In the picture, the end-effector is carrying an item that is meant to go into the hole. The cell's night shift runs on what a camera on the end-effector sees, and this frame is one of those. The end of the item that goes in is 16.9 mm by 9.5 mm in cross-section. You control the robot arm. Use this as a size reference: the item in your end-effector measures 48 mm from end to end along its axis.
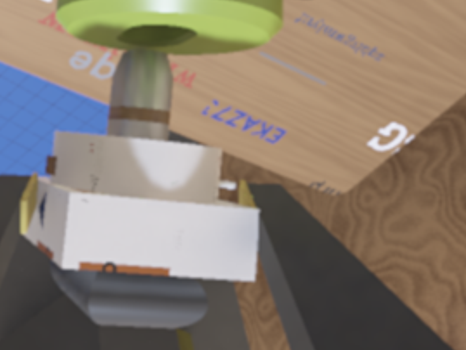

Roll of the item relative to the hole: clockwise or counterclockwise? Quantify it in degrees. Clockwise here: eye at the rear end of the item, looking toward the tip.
1 degree clockwise
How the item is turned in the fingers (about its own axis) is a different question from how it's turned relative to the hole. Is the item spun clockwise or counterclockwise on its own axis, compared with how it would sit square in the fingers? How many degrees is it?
17 degrees clockwise
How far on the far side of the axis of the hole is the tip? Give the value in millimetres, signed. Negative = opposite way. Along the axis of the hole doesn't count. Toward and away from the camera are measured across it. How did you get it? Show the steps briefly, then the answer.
Tip at (144, 53), hole at (155, 36)
Gap along the axis ≈ 1.9 mm
Pushed straight in, it lands at (145, 43)
Its miss has a component of 8.4 px farther from the camera
Scale that way ≈ 1.09 px/mm
Offset = 8.4 / 1.09 = 7.7 mm
Answer: 7.7
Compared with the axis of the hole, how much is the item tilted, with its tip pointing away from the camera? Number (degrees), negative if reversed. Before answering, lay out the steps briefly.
If it were straight, the item would be seen about 79° from end-on
It's seen about 83° from end-on
Its rear end leans 83 - 79 = 4° farther from the camera, so its tip points closer to the camera
Answer: -4
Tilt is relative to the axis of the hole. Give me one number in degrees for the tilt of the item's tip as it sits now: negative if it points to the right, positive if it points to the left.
-3°
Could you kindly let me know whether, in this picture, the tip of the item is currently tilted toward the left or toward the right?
The tip is tilted toward the right.
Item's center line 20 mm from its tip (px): (134, 158)
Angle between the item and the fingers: 74 degrees
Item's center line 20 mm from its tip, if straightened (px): (139, 158)
